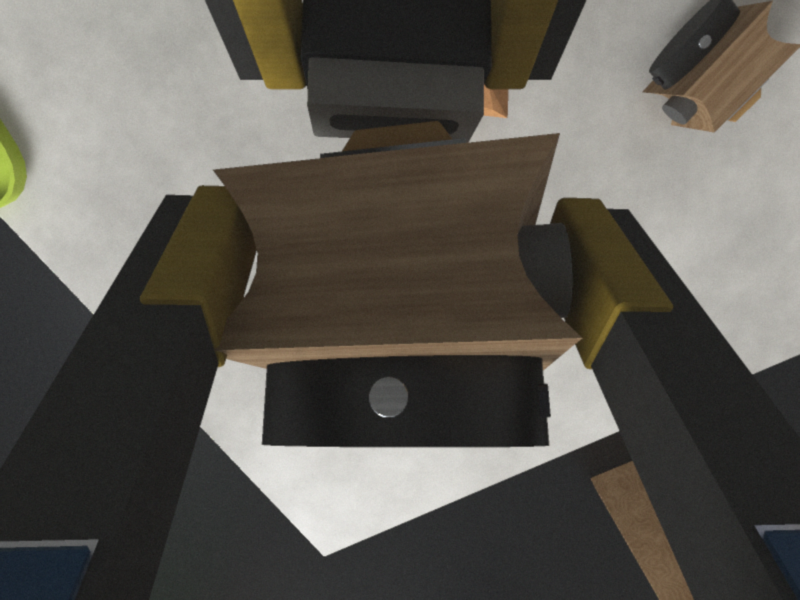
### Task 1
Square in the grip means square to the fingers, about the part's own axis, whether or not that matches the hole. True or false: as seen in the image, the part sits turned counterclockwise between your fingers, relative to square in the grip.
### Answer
True
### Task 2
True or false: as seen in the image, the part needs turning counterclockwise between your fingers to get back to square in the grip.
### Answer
False
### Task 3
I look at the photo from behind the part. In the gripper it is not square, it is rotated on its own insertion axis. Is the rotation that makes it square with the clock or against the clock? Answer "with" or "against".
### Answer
with
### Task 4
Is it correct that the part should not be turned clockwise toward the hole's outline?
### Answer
No
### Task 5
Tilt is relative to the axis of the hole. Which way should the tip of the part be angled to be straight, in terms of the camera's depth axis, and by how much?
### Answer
Toward the camera, 9.7°
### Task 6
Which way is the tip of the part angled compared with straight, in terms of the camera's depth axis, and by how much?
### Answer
Away from the camera, 9.7°
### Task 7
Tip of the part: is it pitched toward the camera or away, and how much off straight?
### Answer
Away, 9.7°
